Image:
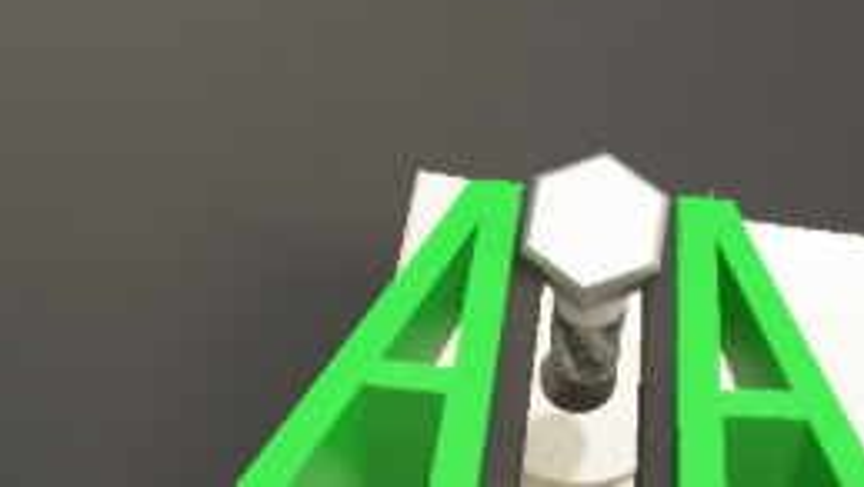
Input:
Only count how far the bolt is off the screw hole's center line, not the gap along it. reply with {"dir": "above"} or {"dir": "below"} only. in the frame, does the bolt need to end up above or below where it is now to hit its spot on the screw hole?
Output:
{"dir": "above"}

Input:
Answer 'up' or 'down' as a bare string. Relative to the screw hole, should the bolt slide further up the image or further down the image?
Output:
up
